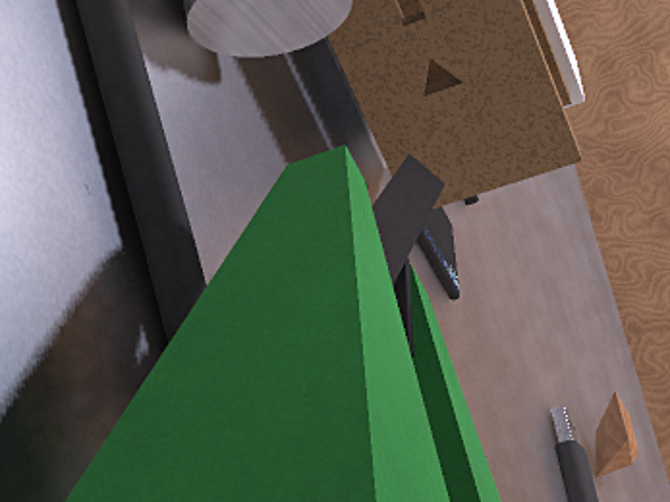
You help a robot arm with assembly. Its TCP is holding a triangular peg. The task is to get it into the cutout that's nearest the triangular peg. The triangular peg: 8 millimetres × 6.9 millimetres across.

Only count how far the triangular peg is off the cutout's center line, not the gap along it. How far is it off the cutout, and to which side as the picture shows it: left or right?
2.4 mm to the left

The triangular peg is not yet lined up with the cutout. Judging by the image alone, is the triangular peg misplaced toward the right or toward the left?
Toward the left

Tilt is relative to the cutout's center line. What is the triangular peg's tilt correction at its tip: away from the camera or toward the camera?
The tip needs 13° toward the camera.

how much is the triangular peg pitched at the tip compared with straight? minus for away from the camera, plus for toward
-13°

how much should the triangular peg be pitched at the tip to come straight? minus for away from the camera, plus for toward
+13°

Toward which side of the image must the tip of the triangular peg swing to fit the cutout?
Left

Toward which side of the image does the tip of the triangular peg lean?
Right

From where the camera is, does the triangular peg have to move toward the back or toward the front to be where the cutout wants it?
front

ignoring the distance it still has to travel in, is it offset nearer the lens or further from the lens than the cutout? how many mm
further from the lens, 1.8 mm
